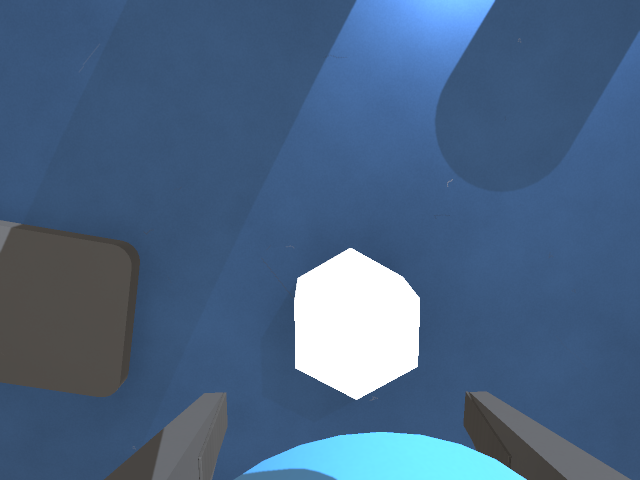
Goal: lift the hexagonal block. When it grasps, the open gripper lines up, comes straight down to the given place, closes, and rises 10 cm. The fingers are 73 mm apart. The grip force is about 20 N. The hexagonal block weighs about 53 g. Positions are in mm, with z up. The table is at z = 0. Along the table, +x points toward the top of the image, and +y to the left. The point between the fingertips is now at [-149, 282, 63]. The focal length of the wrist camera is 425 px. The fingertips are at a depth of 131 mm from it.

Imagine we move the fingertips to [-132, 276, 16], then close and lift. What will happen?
It's held firmly, and lifts cleanly.

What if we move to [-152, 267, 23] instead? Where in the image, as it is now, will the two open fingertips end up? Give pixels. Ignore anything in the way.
[287, 357] and [467, 357]

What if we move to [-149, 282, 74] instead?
[219, 430] and [476, 429]

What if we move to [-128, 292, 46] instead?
[207, 323] and [423, 323]

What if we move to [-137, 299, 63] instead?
[170, 372] and [412, 371]

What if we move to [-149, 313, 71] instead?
[114, 426] and [369, 425]

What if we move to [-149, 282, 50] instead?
[234, 387] and [451, 386]
